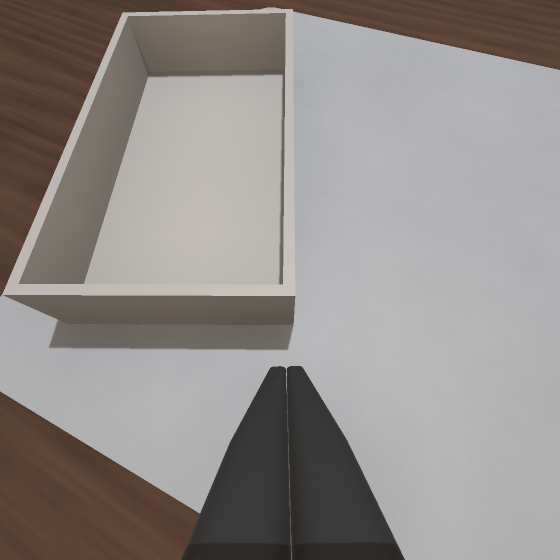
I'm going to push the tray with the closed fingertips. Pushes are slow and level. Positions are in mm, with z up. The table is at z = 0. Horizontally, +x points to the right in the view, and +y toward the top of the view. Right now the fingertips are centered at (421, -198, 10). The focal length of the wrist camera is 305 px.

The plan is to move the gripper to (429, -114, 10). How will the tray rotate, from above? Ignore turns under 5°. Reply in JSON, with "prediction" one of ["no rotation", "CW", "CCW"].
{"prediction": "CCW"}
